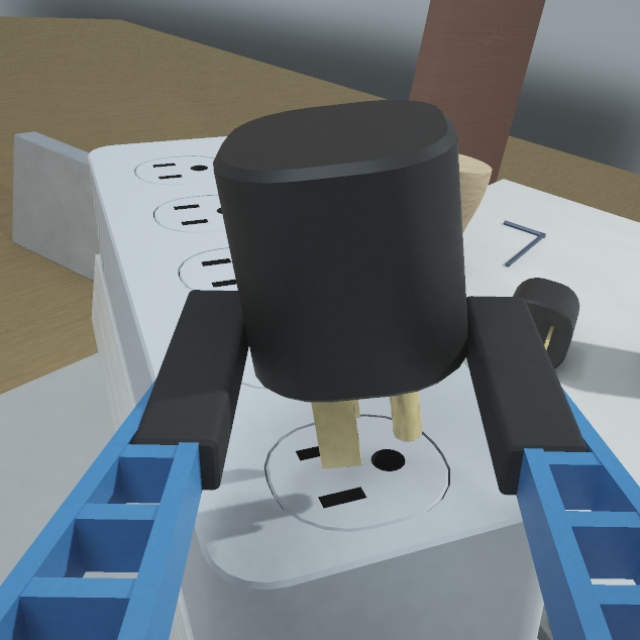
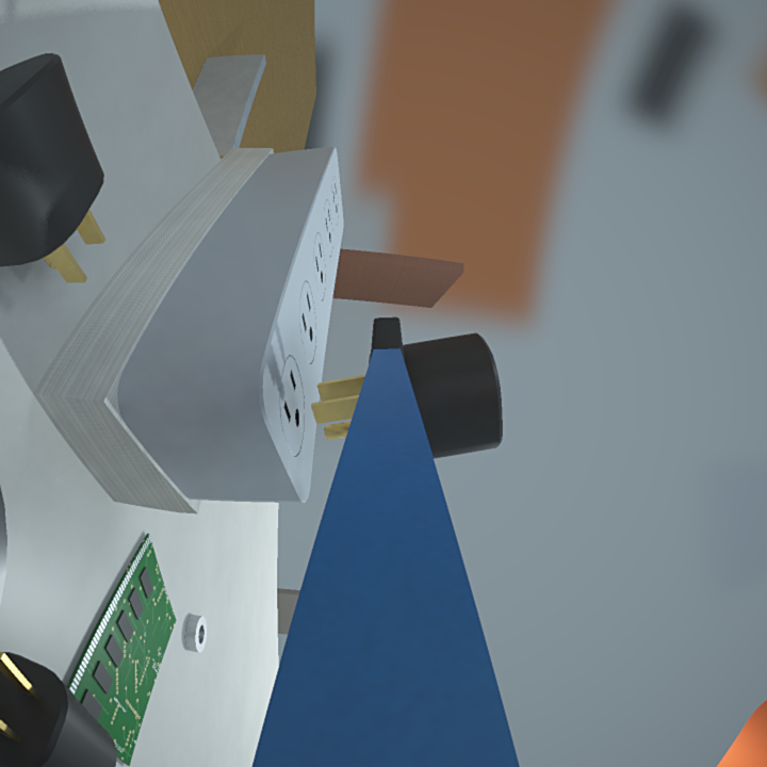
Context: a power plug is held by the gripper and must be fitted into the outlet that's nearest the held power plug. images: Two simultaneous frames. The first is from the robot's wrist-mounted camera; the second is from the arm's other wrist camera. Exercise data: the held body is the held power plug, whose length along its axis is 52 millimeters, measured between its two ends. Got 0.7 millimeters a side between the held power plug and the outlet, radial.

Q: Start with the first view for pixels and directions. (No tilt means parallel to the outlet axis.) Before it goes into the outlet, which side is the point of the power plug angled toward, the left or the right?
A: It's angled toward the right.
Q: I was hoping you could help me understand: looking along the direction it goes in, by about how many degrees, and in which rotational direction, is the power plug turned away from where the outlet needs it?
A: 21° clockwise
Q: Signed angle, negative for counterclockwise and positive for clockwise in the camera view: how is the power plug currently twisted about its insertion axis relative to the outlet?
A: 21°
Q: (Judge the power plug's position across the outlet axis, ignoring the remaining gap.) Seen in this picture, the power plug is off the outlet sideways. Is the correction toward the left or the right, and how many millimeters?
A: Toward the left, 2.5 mm
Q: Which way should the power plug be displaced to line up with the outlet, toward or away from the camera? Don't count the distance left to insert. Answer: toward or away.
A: away
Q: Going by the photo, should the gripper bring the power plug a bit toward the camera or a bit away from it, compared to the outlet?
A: A bit away from the camera, 3.1 mm.
